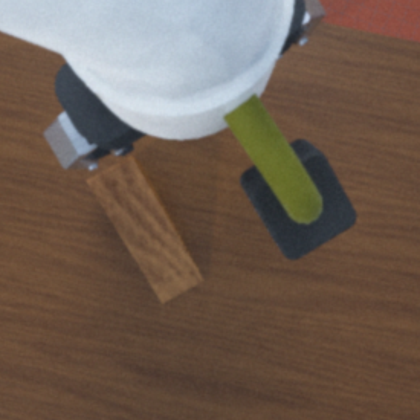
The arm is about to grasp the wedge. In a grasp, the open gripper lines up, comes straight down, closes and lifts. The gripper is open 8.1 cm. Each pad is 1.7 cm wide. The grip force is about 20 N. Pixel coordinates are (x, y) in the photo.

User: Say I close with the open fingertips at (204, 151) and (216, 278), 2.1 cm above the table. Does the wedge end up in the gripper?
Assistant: No
